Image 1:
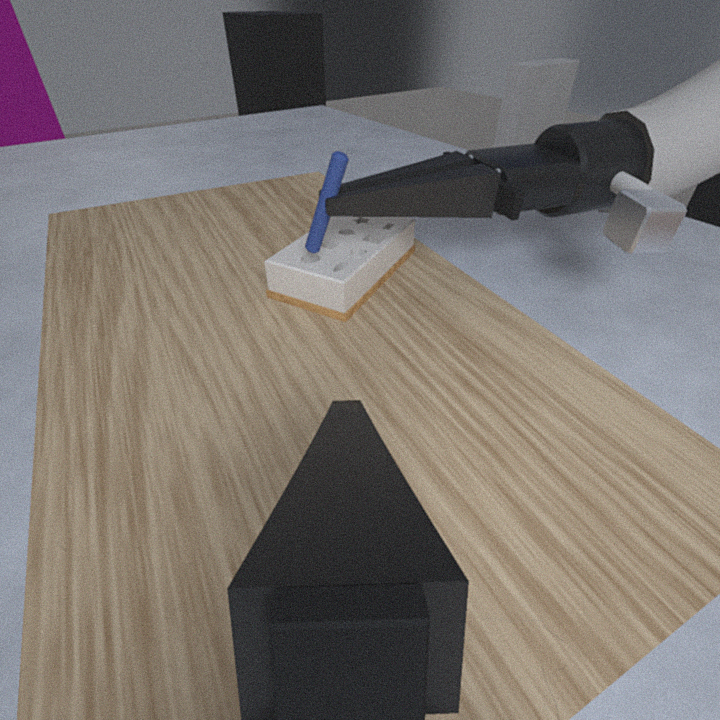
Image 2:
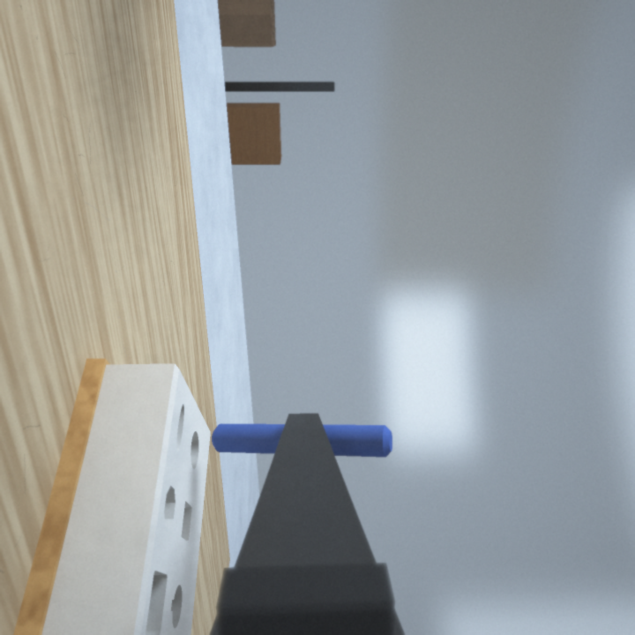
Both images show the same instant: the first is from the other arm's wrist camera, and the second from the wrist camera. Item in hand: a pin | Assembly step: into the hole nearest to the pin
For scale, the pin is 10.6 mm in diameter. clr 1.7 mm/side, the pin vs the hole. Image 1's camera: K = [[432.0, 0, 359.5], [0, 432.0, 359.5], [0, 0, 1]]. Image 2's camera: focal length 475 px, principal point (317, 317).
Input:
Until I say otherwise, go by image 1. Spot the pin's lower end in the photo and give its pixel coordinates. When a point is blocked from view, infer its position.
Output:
(311, 250)
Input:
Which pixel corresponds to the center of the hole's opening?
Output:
(310, 258)
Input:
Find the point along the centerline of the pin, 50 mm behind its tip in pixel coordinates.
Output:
(333, 180)
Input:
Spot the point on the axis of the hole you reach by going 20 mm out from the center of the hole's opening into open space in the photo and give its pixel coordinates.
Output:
(308, 231)
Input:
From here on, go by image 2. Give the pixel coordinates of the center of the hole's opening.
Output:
(194, 449)
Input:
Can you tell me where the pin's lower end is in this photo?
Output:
(216, 437)
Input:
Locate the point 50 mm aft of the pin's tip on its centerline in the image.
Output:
(343, 440)
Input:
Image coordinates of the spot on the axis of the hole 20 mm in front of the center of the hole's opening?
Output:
(247, 448)
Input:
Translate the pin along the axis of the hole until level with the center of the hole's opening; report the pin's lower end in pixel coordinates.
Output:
(193, 438)
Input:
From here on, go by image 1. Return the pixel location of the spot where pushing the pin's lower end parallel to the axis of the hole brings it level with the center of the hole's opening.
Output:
(312, 261)
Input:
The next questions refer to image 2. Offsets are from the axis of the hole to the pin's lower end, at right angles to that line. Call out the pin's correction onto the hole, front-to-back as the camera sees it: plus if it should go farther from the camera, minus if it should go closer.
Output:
+2.5 mm
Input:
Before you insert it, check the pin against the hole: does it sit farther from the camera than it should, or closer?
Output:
Closer
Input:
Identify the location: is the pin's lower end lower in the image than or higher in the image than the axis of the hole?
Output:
Higher
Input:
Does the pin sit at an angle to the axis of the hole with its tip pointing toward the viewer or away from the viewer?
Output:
Away
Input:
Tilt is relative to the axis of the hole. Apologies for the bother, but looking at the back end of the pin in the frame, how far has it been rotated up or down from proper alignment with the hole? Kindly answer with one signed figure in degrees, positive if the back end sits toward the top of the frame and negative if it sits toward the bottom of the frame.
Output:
-2°
